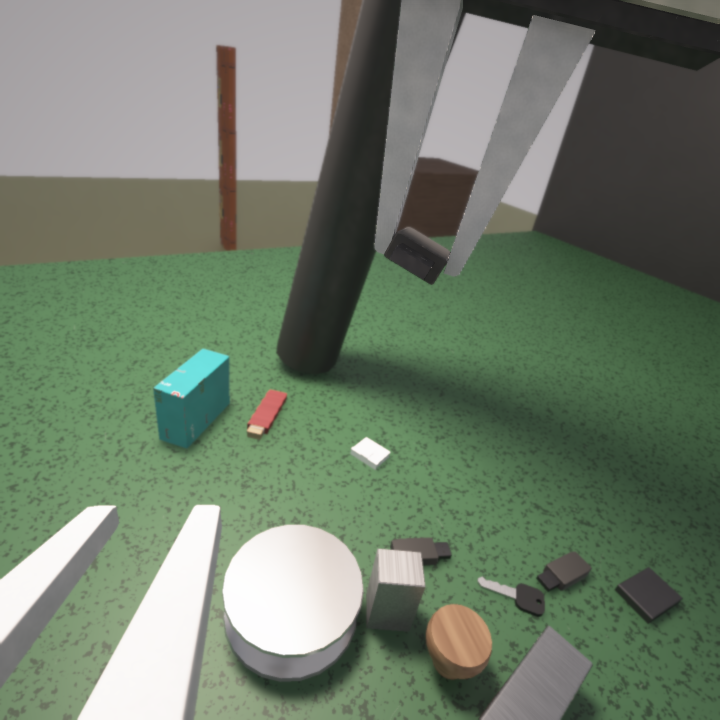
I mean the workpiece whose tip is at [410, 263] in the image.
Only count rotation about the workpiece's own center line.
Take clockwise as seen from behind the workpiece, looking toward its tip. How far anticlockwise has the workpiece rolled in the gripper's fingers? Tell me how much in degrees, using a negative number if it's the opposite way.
13
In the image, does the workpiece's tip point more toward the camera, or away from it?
Toward
